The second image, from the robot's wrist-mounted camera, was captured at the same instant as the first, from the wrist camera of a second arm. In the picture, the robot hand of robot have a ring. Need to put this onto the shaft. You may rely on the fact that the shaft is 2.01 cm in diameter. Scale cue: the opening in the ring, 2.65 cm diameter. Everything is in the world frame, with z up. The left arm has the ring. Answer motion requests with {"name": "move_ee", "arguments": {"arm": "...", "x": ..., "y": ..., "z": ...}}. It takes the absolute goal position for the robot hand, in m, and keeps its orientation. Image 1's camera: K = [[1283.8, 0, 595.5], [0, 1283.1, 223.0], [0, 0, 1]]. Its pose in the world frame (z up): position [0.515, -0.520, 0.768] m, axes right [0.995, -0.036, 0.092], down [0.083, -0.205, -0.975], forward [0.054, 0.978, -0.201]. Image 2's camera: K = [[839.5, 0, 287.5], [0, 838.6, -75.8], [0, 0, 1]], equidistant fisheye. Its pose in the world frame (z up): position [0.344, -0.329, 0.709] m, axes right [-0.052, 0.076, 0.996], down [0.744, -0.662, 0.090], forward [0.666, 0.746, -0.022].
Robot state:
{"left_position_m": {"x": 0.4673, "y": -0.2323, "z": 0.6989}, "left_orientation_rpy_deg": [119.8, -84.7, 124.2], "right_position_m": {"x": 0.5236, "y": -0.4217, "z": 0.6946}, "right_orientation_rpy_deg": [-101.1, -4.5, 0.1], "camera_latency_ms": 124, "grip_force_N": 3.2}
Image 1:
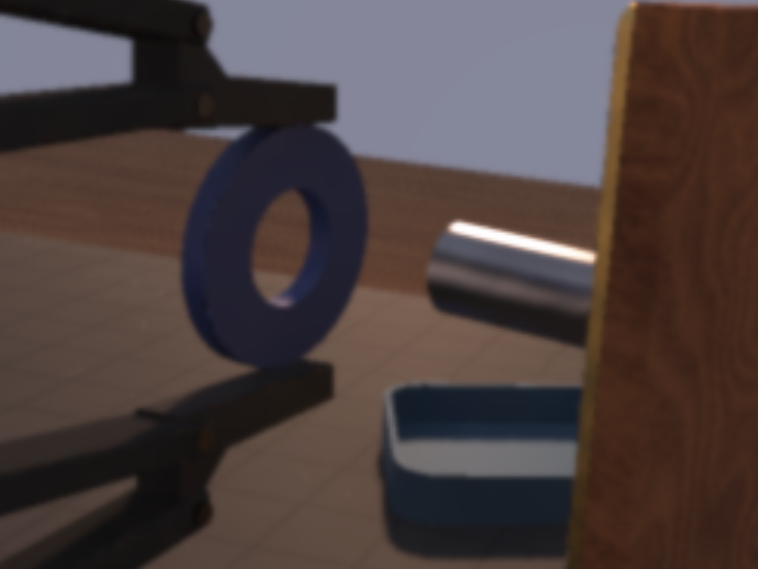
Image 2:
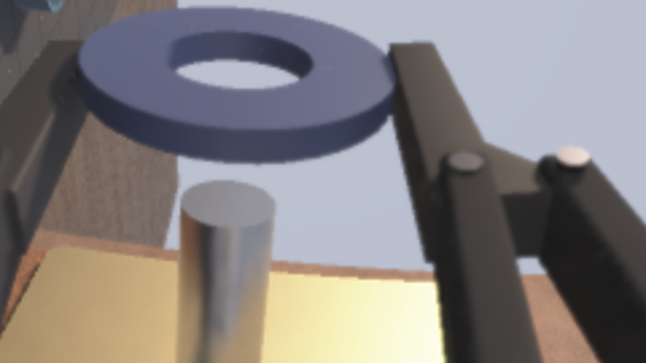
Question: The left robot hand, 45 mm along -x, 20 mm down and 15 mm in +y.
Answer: {"name": "move_ee", "arguments": {"arm": "left", "x": 0.4223, "y": -0.2173, "z": 0.6789}}
